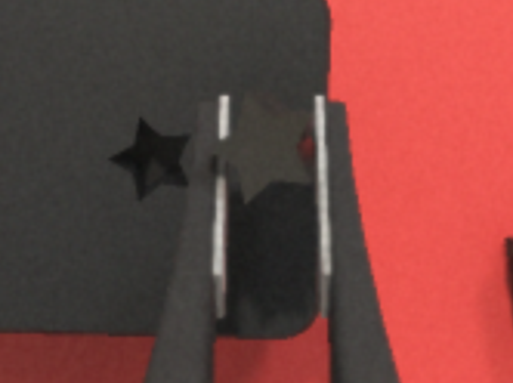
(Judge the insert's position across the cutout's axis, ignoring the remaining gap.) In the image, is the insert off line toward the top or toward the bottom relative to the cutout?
Toward the top
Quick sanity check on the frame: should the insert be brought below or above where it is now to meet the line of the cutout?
Below
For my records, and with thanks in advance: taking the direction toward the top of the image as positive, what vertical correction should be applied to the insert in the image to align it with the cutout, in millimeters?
-4.9 mm
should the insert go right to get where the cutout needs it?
no
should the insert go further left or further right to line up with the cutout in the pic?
further left
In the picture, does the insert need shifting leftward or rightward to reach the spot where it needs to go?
It needs shifting leftward.
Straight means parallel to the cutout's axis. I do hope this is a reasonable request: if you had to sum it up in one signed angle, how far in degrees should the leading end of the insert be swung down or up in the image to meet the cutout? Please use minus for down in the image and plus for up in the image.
+4°
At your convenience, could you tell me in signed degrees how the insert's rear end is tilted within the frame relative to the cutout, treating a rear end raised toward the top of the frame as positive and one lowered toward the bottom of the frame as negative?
+4°
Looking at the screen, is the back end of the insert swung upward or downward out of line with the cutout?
upward
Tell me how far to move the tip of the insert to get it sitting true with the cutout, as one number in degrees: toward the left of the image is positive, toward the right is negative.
6°
